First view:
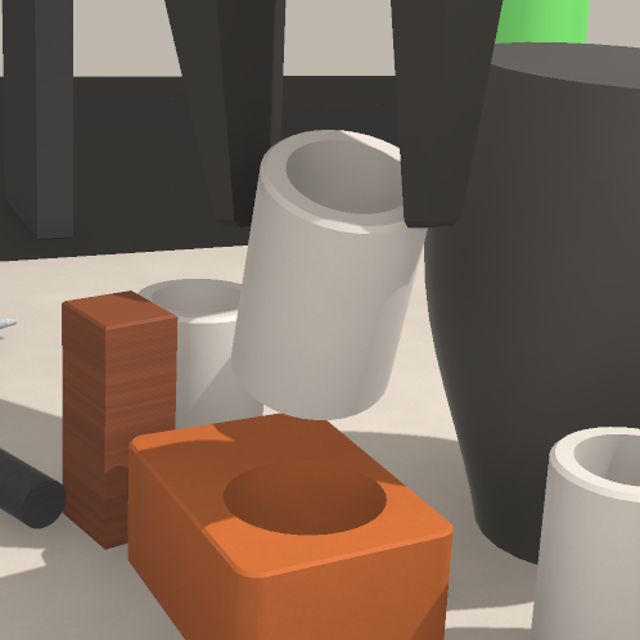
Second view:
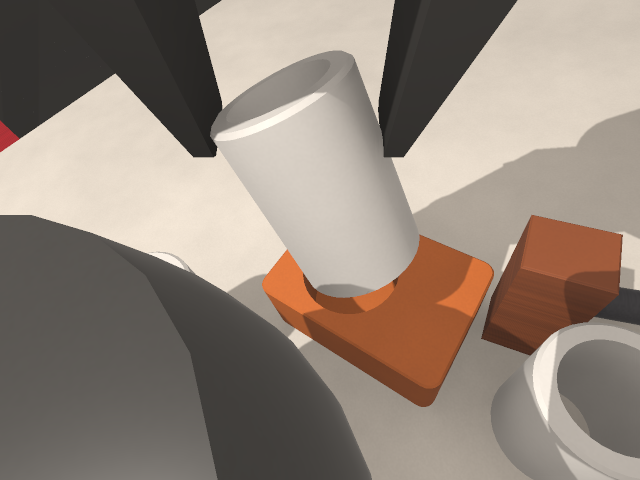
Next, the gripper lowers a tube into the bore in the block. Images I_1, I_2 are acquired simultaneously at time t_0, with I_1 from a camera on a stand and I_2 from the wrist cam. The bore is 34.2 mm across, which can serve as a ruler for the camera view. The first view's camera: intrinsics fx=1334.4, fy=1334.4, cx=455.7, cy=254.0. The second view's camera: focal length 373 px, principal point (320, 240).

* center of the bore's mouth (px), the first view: (305, 496)
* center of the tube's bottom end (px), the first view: (311, 363)
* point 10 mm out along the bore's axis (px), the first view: (307, 452)
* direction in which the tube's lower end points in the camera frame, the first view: [-0.21, 0.78, 0.58]
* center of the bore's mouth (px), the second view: (350, 268)
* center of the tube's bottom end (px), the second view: (359, 249)
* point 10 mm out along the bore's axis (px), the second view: (347, 254)
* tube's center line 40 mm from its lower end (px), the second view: (295, 125)
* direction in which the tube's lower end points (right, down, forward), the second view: [0.42, 0.70, 0.58]
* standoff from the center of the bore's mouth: 25.9 mm
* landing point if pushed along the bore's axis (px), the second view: (365, 290)
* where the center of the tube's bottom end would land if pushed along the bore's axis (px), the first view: (305, 475)
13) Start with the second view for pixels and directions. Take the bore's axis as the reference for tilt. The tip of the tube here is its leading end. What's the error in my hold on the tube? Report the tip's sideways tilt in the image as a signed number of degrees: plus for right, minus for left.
14°
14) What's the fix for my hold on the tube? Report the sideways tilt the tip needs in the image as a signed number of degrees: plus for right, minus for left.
-14°
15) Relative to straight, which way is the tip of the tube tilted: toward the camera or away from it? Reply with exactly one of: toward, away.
toward
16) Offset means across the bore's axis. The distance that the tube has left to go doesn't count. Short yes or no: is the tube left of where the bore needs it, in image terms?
No
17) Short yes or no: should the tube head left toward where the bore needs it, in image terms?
Yes
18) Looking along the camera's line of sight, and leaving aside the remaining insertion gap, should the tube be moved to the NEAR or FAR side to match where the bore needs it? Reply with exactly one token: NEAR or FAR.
FAR
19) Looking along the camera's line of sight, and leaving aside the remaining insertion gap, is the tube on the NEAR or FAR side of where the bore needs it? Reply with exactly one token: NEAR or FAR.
NEAR
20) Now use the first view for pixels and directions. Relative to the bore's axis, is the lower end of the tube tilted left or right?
left
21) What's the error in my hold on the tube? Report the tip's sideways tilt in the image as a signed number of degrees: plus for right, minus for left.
-6°
